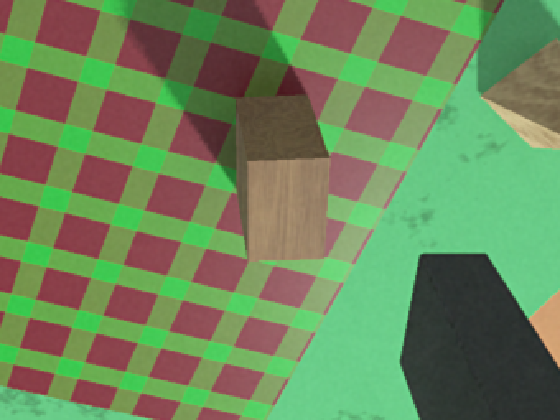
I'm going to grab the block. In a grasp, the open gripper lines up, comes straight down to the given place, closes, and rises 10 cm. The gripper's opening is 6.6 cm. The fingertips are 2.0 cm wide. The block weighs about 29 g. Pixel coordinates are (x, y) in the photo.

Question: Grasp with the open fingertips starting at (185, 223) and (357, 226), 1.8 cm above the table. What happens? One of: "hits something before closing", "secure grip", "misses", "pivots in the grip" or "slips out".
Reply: secure grip
